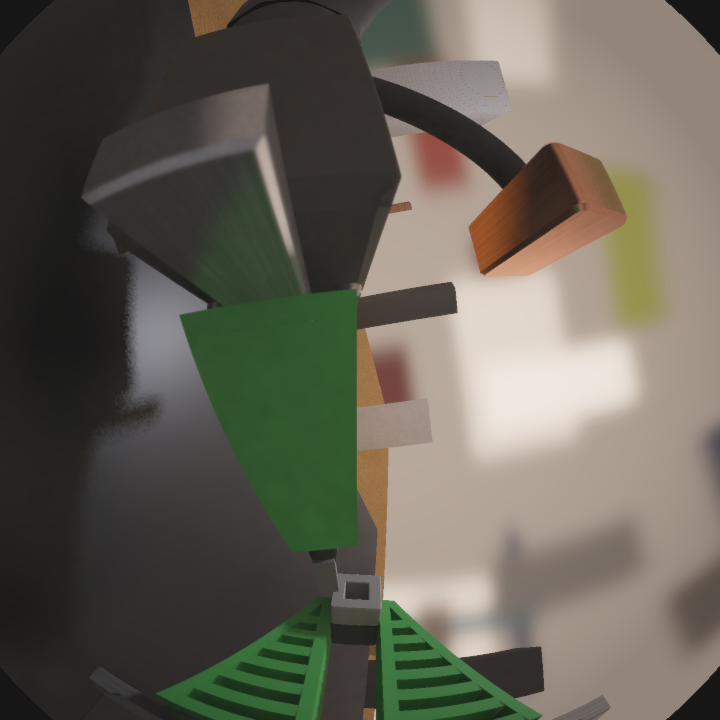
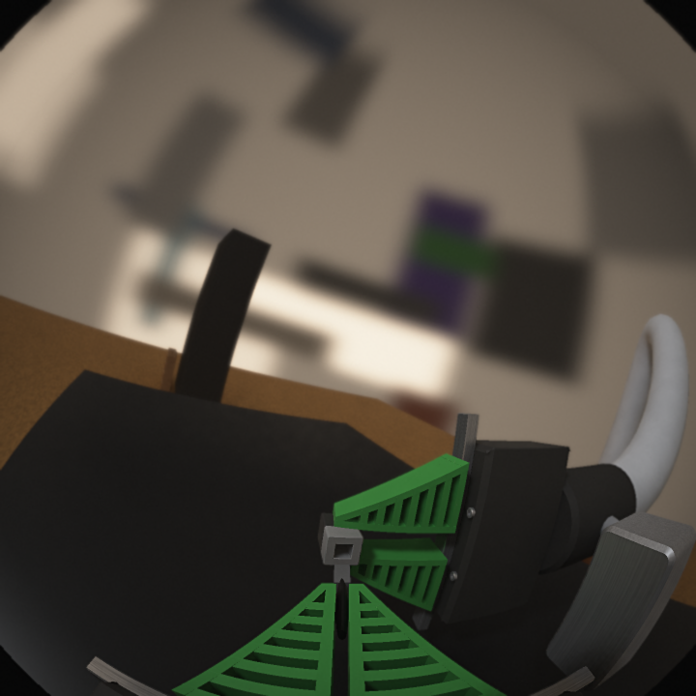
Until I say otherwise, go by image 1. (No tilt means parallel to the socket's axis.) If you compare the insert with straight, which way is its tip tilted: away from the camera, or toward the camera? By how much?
Toward the camera, 10 degrees

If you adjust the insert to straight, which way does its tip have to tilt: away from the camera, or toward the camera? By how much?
Away from the camera, 10 degrees

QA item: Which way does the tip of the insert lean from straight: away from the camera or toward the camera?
The tip leans 10° toward the camera.

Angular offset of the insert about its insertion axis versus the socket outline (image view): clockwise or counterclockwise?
counterclockwise

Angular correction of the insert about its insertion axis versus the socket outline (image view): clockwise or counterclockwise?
clockwise

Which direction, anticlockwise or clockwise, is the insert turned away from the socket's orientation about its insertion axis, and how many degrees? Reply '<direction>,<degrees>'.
anticlockwise,7

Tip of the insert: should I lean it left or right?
Left.

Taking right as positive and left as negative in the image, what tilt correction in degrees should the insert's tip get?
-6°

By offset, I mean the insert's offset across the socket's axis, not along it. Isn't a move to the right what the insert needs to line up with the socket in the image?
Yes

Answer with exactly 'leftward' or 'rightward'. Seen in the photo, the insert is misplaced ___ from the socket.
leftward
